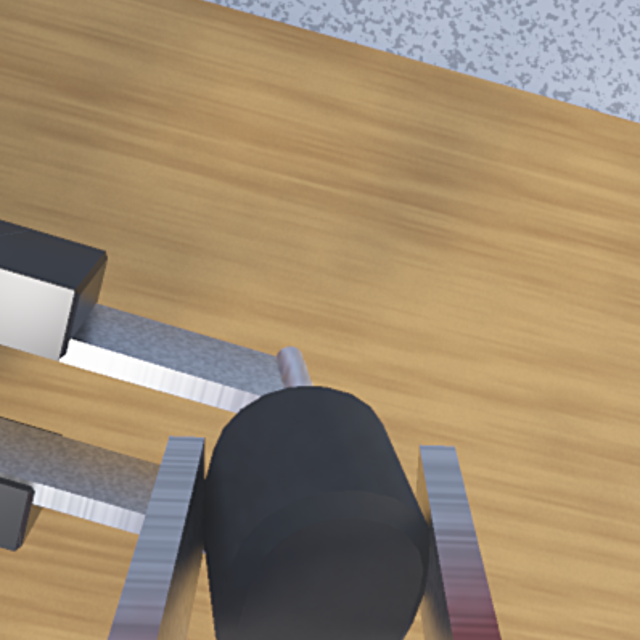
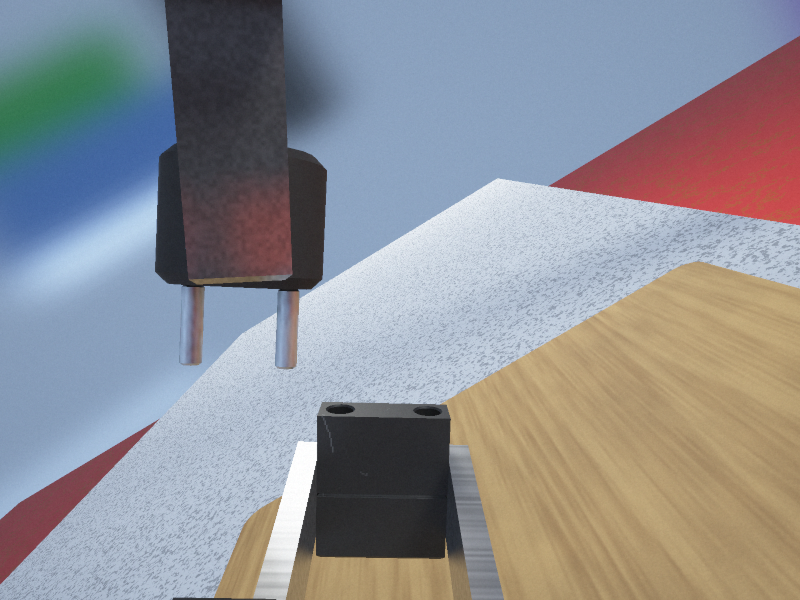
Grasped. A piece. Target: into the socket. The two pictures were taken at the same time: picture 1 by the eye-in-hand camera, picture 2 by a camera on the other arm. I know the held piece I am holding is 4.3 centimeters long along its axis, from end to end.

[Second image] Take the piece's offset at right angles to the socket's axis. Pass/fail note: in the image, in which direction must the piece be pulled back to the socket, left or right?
Right
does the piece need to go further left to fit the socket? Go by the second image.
no
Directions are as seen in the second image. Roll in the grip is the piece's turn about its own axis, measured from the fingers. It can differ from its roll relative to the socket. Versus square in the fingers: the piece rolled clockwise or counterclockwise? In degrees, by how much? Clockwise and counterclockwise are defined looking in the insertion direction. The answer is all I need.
14° clockwise
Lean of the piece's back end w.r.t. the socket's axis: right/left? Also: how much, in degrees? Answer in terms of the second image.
2° right
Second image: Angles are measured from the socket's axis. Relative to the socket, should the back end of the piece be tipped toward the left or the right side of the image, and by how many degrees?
Toward the left side, 2 degrees
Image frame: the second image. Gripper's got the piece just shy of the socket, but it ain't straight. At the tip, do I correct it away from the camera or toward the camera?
Away
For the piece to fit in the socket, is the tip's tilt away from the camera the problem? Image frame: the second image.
No
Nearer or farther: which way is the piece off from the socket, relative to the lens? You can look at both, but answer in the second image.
Nearer
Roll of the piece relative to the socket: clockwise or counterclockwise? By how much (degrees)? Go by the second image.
2° counterclockwise
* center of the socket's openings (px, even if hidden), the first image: x=263, y=516
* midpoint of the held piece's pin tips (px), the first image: x=274, y=406
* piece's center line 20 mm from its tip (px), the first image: x=296, y=486
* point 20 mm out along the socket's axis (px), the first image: x=267, y=595
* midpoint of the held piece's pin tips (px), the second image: x=238, y=366
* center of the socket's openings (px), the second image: x=384, y=409
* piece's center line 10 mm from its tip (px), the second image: x=240, y=316
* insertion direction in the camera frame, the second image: [-0.03, 0.99, 0.14]
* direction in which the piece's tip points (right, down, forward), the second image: [-0.05, 1.00, 0.02]
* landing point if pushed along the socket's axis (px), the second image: x=238, y=417
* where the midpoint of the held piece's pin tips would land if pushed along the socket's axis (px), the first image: x=271, y=372
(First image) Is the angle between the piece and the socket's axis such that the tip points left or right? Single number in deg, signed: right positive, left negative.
-6
